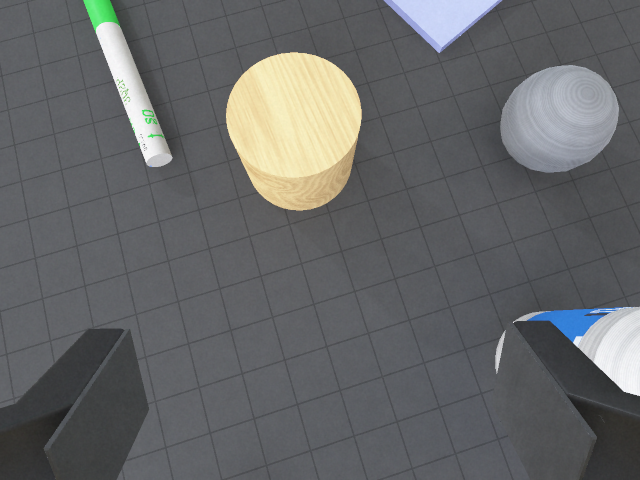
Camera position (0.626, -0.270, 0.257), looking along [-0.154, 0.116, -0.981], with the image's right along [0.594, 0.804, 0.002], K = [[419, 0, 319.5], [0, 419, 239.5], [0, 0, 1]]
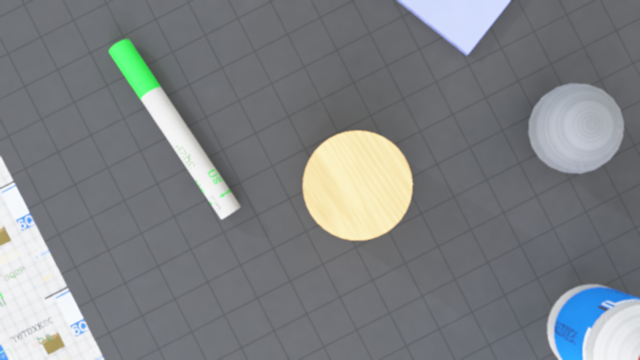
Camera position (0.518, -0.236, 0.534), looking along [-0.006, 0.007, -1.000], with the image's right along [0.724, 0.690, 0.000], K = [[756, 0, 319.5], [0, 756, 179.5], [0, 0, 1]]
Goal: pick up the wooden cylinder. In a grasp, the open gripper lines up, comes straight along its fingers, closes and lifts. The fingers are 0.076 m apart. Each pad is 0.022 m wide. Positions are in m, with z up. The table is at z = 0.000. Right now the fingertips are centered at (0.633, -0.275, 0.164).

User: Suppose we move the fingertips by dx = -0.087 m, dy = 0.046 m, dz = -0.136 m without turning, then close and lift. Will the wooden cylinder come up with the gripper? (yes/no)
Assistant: yes

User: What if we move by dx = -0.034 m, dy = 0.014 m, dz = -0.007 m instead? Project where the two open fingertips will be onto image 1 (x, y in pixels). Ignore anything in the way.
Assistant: (129, 214) and (438, 208)

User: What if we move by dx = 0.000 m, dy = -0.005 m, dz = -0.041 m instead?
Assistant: (184, 364) and (431, 359)
